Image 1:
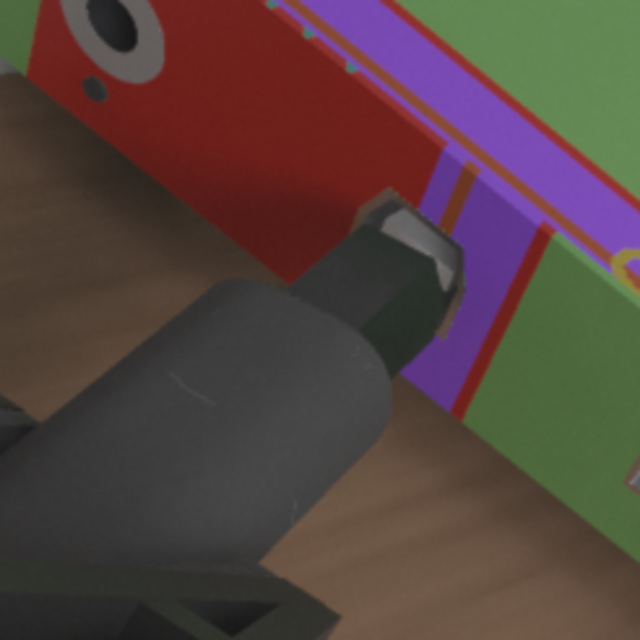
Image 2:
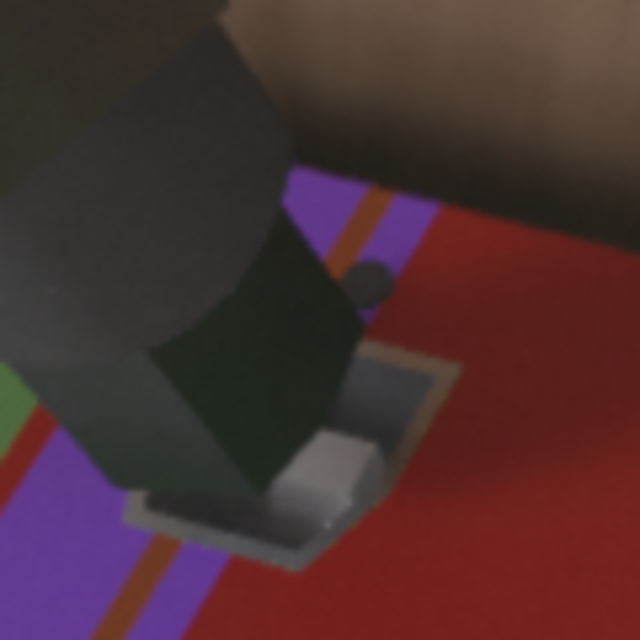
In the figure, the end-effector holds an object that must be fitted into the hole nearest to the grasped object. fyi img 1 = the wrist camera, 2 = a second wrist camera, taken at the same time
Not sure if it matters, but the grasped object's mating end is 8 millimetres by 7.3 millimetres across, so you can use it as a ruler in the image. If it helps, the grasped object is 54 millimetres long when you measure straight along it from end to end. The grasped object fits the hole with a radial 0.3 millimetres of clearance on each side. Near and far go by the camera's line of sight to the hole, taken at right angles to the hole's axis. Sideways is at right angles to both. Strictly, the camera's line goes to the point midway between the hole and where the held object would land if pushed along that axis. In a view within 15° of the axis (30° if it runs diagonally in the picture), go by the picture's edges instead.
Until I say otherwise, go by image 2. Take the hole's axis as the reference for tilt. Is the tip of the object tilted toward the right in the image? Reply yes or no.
yes
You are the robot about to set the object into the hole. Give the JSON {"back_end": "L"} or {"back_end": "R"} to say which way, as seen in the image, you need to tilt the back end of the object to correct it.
{"back_end": "R"}
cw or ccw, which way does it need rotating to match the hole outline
cw
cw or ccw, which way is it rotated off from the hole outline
ccw
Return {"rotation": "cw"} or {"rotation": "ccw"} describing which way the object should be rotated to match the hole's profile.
{"rotation": "cw"}
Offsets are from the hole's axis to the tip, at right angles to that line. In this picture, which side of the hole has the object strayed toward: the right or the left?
It has strayed toward the left.
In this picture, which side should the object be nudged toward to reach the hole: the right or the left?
It should be nudged toward the right.
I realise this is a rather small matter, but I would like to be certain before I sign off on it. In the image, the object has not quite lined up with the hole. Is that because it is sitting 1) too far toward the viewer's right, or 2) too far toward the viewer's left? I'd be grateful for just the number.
2
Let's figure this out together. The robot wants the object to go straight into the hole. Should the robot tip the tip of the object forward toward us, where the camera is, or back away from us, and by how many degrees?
Back away from us, 6 degrees.
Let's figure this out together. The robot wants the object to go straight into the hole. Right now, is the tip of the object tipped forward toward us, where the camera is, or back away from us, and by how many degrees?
Forward toward us, 6 degrees.
